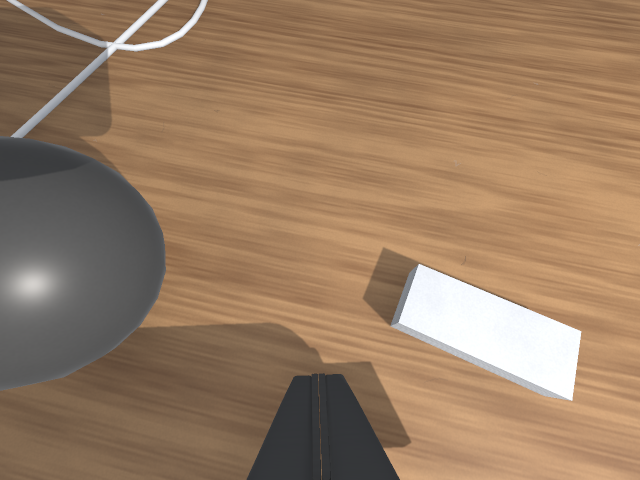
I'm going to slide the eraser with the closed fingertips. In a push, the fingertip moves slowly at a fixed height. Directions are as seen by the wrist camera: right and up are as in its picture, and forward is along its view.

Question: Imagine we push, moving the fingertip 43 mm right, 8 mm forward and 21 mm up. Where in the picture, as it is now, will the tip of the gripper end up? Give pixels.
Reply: (431, 318)

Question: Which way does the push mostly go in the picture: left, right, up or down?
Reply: right

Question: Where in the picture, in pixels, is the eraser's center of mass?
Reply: (480, 328)

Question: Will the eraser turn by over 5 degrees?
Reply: Yes
